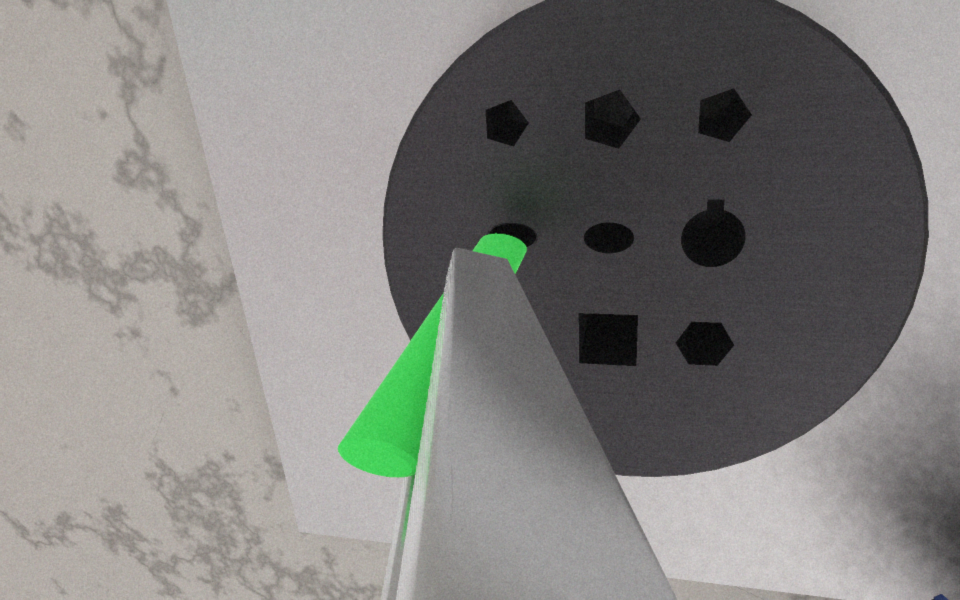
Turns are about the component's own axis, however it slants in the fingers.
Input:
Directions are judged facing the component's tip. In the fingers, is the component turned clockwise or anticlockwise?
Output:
Clockwise
